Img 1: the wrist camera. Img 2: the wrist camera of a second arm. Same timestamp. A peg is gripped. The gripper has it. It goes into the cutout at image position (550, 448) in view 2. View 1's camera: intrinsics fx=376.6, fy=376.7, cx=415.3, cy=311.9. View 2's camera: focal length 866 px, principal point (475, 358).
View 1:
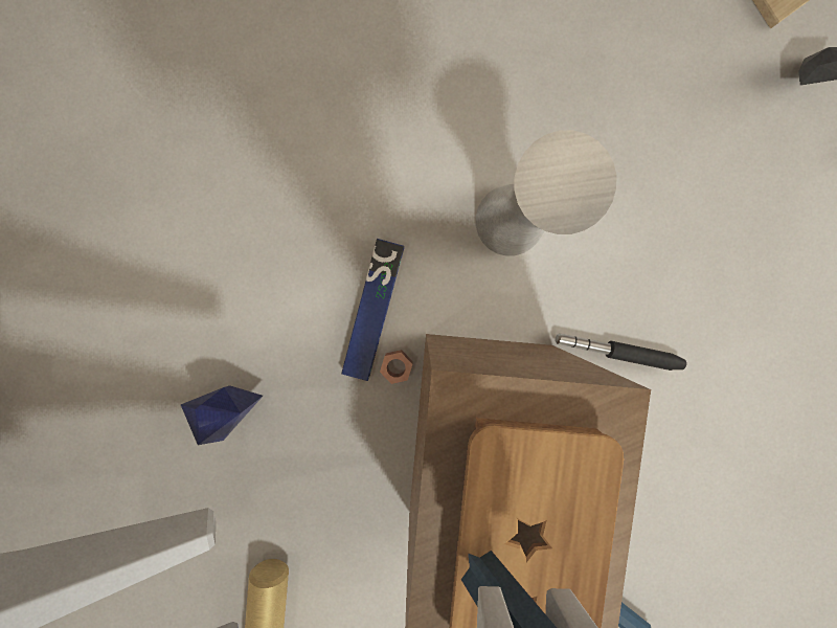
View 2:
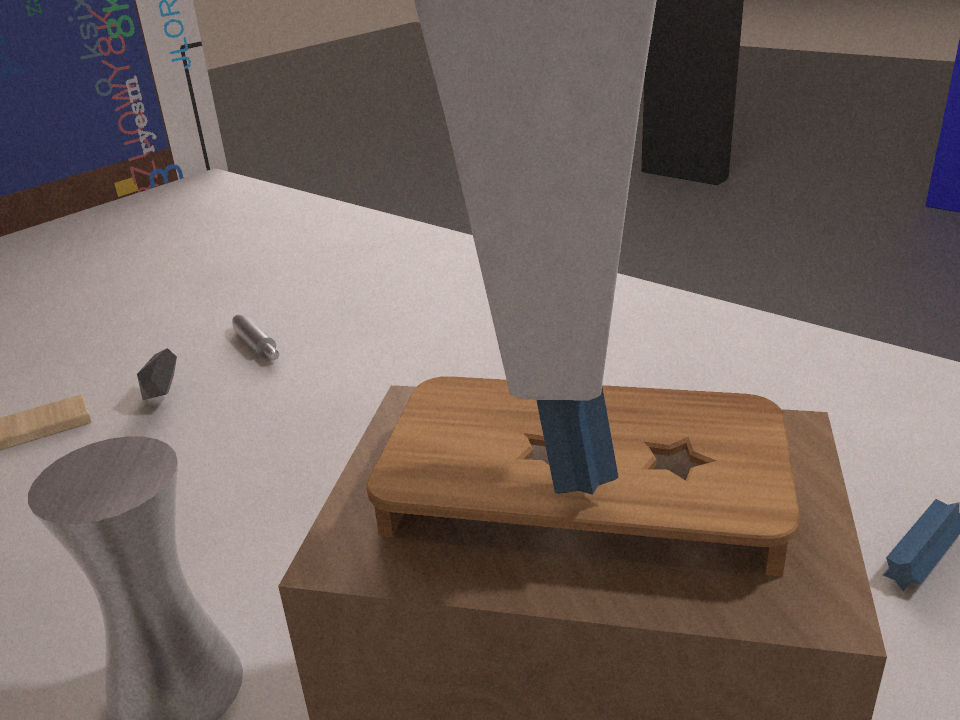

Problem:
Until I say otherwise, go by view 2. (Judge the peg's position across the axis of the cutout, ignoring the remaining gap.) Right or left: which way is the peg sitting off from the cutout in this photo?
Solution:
right
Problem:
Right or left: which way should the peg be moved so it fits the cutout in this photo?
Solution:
left
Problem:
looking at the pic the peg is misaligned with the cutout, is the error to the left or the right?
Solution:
to the right
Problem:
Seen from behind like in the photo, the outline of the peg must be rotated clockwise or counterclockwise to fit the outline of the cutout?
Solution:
clockwise
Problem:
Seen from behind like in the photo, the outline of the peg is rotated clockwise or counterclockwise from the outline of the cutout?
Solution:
counterclockwise
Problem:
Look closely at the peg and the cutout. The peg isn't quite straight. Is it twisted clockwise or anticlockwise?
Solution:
anticlockwise
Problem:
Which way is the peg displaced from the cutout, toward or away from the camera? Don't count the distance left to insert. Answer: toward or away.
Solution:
toward
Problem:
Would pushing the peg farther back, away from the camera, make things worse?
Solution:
No
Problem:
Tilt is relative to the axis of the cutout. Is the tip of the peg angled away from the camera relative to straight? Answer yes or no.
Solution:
no
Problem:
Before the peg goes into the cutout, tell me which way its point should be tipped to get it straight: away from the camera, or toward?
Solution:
Away
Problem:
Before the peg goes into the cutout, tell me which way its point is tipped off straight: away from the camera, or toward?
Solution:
Toward
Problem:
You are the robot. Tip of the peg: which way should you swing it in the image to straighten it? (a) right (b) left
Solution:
b
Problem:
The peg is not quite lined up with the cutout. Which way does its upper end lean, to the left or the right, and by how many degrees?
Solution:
To the left, 10°
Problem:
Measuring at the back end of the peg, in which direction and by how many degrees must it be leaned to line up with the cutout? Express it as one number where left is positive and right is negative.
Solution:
-10°
